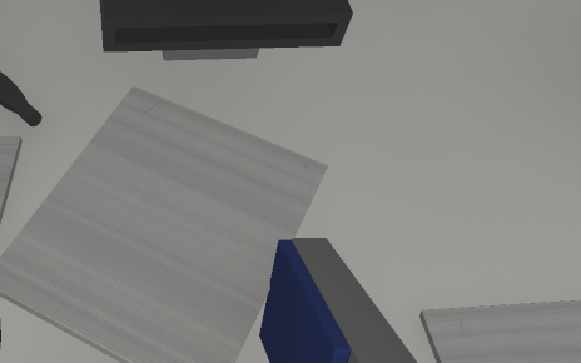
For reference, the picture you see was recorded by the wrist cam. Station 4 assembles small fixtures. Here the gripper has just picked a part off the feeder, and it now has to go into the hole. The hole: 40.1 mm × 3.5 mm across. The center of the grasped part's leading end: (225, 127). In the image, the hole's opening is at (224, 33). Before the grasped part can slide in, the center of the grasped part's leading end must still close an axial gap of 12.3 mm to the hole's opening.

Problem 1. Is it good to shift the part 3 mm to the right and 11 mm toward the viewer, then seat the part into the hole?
No. Swing the part's tail end 29.1 degrees to the right and 12.9 degrees away from the viewer, pivoting on its leading end. Then make that move, and push it straight in.
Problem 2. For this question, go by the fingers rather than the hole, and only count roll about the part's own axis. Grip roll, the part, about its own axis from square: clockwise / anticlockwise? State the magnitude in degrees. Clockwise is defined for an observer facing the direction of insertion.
0.3 degrees clockwise
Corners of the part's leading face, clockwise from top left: (133, 85), (328, 165), (325, 172), (132, 92)
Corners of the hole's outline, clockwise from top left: (115, 28), (338, 22), (332, 37), (114, 43)
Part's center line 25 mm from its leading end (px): (167, 220)
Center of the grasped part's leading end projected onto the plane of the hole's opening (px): (216, 80)
